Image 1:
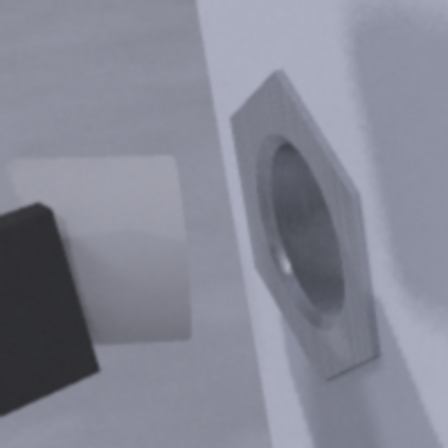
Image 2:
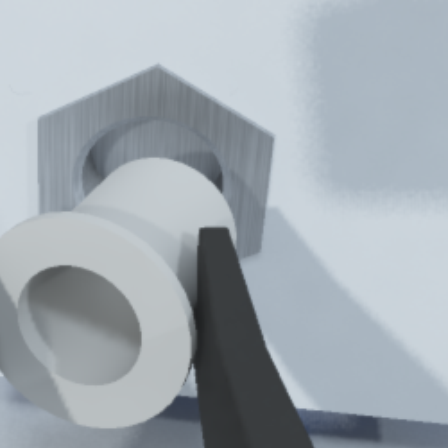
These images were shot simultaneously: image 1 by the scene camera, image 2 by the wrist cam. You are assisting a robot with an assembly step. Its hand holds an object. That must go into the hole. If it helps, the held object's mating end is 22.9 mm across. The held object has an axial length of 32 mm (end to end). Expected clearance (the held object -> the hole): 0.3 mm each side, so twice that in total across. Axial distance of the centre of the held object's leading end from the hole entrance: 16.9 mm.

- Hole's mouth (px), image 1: (298, 233)
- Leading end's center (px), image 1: (180, 248)
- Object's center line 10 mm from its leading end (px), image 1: (96, 252)
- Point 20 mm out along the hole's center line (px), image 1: (152, 270)
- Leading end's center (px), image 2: (162, 228)
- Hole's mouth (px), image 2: (151, 187)
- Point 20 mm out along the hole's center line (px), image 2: (139, 255)
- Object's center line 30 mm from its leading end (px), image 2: (83, 320)
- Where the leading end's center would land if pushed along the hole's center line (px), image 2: (171, 172)
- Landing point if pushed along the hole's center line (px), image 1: (305, 217)

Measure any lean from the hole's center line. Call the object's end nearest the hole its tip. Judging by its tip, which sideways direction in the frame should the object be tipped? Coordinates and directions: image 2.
Left

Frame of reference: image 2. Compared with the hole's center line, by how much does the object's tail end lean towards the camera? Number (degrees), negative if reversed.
5

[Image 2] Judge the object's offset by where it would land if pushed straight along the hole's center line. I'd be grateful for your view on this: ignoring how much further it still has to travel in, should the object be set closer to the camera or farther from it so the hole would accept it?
farther

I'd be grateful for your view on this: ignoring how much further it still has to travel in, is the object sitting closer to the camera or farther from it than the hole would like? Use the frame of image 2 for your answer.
closer

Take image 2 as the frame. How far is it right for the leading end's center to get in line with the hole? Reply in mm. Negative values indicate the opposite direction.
-3

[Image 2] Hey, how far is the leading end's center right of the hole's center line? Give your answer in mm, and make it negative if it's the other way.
3
